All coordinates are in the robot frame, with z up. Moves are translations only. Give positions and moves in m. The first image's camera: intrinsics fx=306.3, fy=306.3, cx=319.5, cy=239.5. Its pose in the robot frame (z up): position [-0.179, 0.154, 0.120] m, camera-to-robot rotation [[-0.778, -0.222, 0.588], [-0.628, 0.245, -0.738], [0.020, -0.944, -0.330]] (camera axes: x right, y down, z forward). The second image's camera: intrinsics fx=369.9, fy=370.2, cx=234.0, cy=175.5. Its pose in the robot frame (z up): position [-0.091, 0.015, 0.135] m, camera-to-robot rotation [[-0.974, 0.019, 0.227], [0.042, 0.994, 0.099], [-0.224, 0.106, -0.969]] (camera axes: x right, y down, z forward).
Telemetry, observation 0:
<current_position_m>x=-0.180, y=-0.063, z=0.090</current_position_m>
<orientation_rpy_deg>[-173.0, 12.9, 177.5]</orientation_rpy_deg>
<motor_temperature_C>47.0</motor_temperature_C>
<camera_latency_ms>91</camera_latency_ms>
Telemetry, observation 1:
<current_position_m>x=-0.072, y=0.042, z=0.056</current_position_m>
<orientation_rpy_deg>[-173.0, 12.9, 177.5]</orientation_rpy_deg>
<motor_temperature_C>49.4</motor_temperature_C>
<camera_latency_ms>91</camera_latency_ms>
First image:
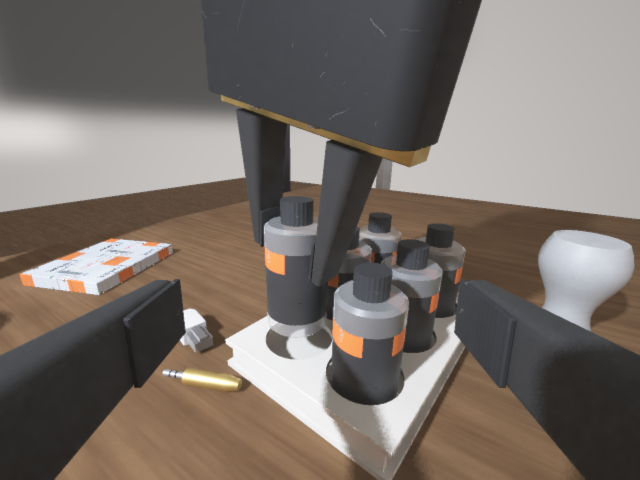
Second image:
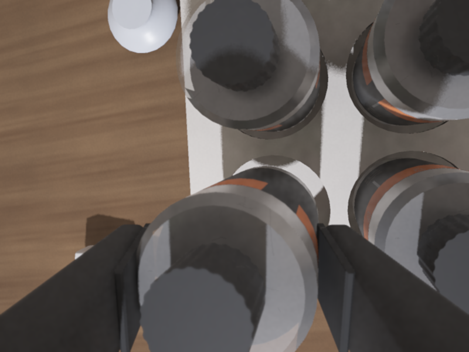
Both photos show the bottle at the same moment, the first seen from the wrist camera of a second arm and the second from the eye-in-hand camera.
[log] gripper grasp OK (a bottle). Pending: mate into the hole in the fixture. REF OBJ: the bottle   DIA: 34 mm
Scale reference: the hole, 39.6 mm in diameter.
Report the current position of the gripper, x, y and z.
x=-0.072, y=0.042, z=0.056
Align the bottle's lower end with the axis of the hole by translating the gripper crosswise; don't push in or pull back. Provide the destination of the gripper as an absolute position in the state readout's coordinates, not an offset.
x=-0.073, y=0.042, z=0.056
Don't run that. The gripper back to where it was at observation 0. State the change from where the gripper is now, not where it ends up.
x=-0.108, y=-0.105, z=0.034
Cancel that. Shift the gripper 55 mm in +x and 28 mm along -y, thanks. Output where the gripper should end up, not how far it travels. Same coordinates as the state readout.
x=-0.017, y=0.014, z=0.056
